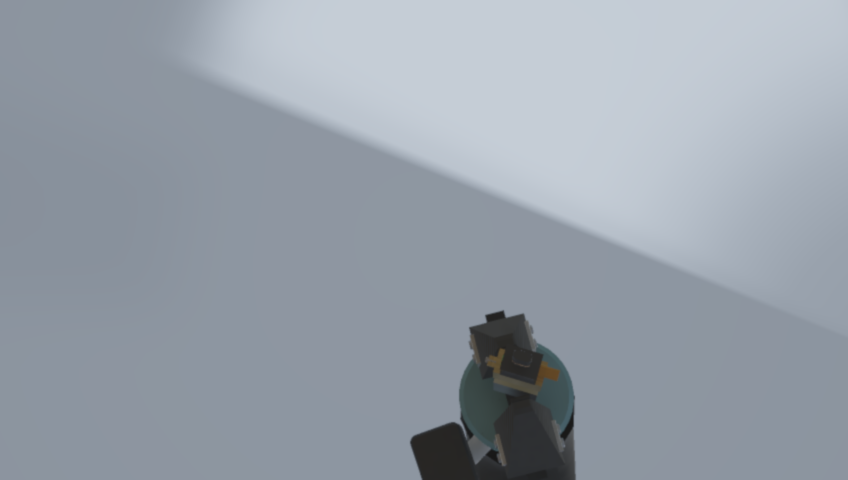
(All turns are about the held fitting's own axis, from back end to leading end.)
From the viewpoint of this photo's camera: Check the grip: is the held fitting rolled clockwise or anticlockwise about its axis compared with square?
clockwise
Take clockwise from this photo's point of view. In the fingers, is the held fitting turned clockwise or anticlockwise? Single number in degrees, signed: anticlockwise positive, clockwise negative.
-31
